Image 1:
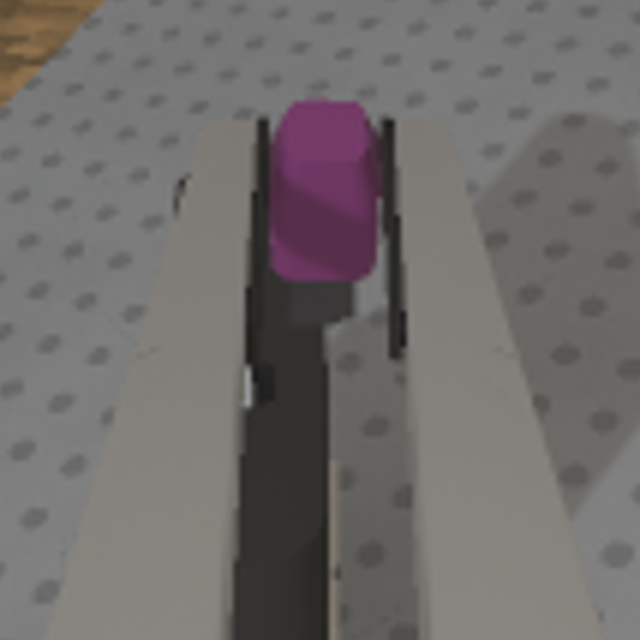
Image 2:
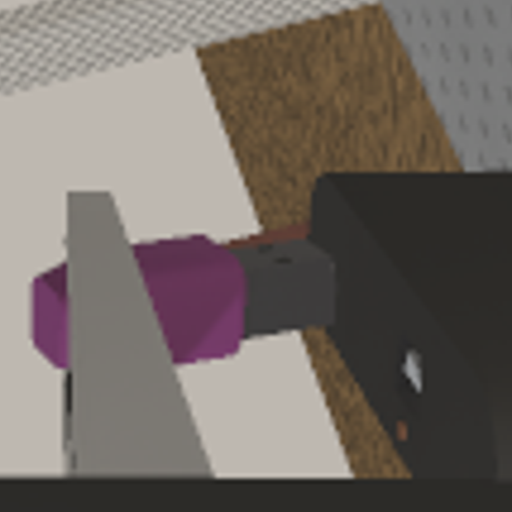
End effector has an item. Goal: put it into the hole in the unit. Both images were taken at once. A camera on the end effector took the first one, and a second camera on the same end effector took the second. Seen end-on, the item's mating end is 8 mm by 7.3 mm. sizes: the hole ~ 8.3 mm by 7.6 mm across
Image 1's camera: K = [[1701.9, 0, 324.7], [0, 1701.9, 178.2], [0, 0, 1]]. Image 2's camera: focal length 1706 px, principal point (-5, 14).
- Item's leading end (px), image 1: (323, 296)
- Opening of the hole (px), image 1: (241, 383)
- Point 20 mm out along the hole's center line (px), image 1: (236, 251)
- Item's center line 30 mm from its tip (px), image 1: (325, 145)
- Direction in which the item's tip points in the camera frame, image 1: [-0.01, 0.56, 0.83]
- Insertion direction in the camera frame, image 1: [0.00, 0.79, 0.62]
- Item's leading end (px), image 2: (317, 278)
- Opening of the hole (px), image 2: (407, 375)
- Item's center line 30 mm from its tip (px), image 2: (66, 318)
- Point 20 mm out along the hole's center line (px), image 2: (225, 379)
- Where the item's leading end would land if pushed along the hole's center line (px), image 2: (400, 276)
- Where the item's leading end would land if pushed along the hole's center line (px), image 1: (323, 355)

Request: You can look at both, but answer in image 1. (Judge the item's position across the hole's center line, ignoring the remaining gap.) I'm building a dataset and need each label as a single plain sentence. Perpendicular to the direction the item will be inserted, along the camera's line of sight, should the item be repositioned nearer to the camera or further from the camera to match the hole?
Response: It should be repositioned nearer to the camera.

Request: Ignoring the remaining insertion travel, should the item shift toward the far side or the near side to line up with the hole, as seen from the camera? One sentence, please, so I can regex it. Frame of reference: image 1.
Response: It should shift toward the near side.

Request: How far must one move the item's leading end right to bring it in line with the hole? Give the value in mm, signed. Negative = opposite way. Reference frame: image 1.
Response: -9.6

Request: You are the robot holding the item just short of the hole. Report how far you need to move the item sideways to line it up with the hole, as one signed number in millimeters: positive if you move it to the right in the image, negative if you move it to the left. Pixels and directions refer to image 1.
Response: -9.6 mm

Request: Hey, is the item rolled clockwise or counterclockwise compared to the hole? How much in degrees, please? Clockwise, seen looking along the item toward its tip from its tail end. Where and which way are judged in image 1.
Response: Unclear from this view: probably between 9° clockwise and 20° counterclockwise. I'd look again from closer, or from another side.

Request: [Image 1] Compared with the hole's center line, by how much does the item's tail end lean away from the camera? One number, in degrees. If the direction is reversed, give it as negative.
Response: -18

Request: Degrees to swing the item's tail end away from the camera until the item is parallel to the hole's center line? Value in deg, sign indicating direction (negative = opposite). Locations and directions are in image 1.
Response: 18

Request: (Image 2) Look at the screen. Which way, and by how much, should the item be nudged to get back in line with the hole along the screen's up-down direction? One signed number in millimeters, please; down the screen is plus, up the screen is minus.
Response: +10.5 mm

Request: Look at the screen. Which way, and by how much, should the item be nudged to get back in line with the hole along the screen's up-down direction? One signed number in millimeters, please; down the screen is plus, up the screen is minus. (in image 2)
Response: +10.5 mm
